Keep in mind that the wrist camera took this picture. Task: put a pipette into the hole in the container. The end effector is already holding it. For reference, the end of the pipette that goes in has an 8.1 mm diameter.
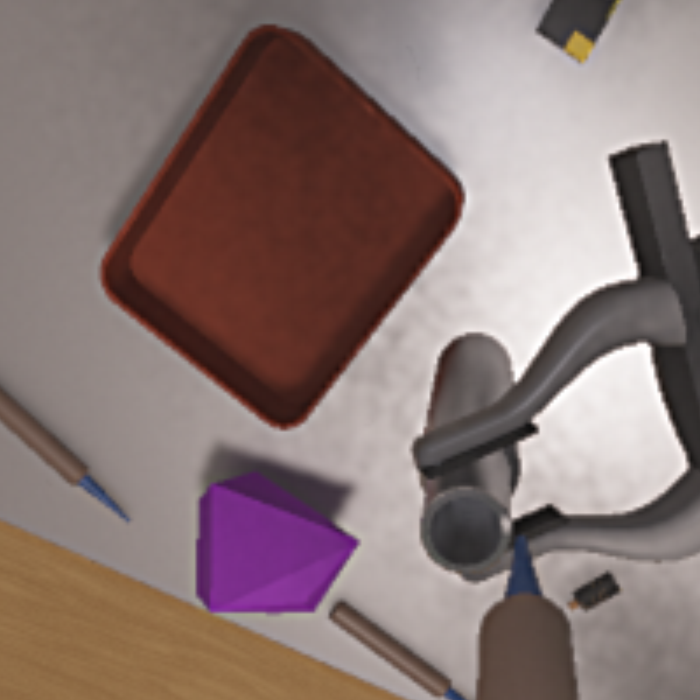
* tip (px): (521, 539)
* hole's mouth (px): (465, 532)
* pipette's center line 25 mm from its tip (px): (523, 608)
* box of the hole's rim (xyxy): [429, 497, 502, 566]
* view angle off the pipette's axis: 24 degrees
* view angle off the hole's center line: 21 degrees
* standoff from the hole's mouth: 11.9 mm
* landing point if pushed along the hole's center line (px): (519, 515)

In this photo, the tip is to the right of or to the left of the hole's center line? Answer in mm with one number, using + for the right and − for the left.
9.7

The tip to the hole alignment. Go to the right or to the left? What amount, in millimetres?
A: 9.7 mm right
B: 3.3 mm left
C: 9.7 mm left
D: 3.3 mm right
C

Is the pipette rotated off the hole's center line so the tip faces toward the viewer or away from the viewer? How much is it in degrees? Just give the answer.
3 degrees toward

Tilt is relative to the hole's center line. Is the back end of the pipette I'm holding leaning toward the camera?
No.

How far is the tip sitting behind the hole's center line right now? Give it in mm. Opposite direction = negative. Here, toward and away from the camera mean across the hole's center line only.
-3.1

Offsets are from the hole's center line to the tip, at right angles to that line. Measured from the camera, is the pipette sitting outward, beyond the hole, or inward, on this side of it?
Inward
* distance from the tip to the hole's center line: 10.2 mm
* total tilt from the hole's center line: 3 degrees
